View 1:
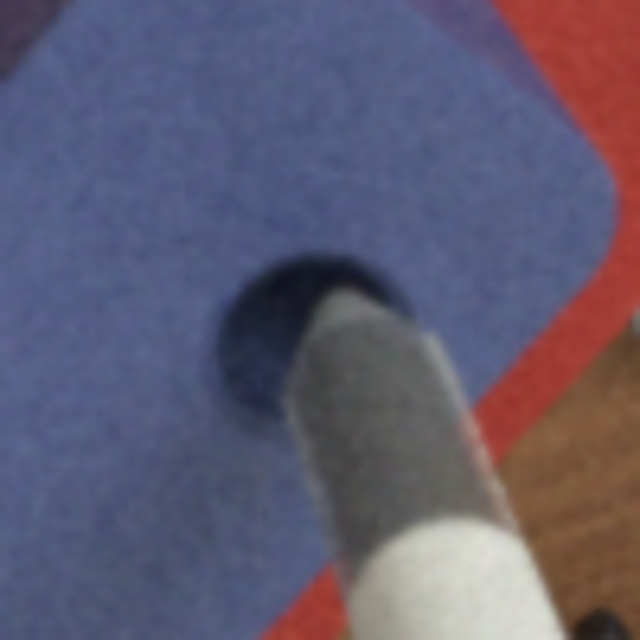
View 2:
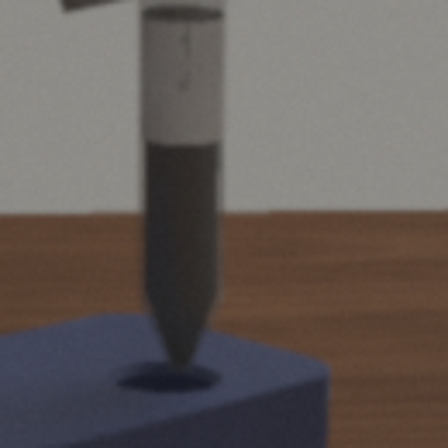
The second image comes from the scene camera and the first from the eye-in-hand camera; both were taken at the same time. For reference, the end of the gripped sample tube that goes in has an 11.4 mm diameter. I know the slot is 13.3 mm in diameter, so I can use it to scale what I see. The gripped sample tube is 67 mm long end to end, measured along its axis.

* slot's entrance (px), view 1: (310, 350)
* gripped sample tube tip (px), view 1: (339, 308)
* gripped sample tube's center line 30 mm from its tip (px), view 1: (431, 567)
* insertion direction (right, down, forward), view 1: [-0.25, -0.42, 0.87]
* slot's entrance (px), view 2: (165, 377)
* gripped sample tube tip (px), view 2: (181, 369)
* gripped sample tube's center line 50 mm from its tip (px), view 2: (182, 12)
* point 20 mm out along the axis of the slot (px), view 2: (170, 234)
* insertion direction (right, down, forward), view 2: [-0.07, 0.97, 0.25]
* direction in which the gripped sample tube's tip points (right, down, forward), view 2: [-0.04, 0.95, 0.30]
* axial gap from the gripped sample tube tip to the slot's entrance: 0.2 mm
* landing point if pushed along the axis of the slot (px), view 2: (181, 371)
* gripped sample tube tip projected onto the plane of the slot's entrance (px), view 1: (338, 306)

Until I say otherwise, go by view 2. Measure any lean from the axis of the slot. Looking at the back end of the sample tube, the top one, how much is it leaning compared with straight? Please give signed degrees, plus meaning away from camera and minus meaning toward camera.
-3°

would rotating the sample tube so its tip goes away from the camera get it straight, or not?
no

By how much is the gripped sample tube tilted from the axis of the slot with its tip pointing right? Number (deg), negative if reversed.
2

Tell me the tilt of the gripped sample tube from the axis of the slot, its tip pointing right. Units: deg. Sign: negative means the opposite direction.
2

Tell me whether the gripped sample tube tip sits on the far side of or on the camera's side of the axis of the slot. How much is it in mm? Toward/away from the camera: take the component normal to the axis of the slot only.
far side, 3.3 mm

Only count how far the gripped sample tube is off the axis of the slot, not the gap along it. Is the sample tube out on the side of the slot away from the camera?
Yes
